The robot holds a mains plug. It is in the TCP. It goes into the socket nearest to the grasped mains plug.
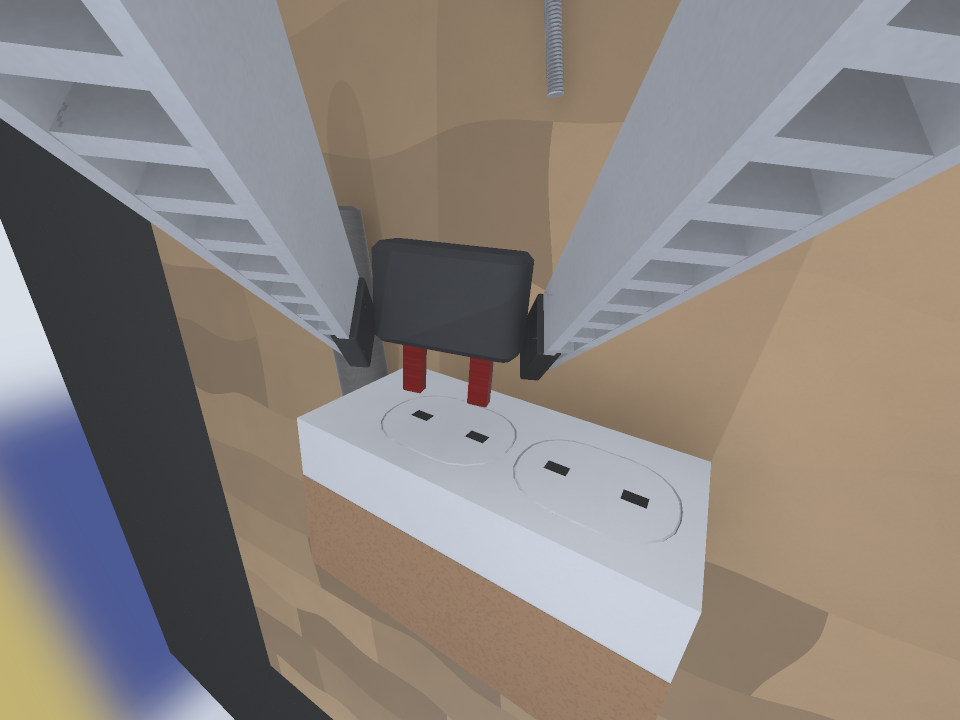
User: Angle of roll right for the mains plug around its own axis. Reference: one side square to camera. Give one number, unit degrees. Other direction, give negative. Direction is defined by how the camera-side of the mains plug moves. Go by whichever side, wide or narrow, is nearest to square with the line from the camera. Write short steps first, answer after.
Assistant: Across its tip, its midline runs from (405, 388) to (488, 405)
Square to the camera, that would run from (401, 394) to (489, 398)
So it's rolled about 21° left
Answer: -21

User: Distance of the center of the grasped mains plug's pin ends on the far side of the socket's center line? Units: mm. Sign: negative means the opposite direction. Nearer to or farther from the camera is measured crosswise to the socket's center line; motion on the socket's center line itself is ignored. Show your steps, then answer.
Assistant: Tip at (445, 396), socket at (448, 425)
Gap along the axis ≈ 11.6 mm
Pushed straight in, it lands at (444, 427)
Its miss has a component of 2.3 px towards the camera
Scale that way ≈ 1.6 px/mm
Offset = 2.3 / 1.6 = 1.4 mm
Answer: -1.4

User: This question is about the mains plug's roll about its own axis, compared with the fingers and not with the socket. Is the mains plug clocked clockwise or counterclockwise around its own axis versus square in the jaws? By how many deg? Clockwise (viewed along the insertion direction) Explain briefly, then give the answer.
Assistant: Across its tip, its midline runs from (405, 388) to (488, 405)
Square in the fingers, that would run from (401, 394) to (489, 398)
So it's rolled about 20° clockwise
Answer: Clockwise, 20°

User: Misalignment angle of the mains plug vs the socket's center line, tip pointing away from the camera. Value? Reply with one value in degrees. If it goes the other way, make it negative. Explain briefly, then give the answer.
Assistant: If it were straight, the mains plug would be seen about 62° from end-on
It's seen about 63° from end-on
Its rear end leans 63 - 62 = 1° away from the camera, so its tip points towards the camera
Answer: -1

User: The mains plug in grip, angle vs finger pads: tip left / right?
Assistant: Right

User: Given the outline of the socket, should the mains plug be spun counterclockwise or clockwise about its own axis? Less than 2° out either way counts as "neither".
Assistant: Clockwise

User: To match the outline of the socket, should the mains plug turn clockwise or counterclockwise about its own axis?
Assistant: Clockwise

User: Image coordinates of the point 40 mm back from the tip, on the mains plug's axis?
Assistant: (451, 270)

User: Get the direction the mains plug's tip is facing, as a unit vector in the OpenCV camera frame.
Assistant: [-0.07, 0.92, 0.38]

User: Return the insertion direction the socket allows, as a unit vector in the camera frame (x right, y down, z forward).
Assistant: [-0.07, 0.92, 0.39]
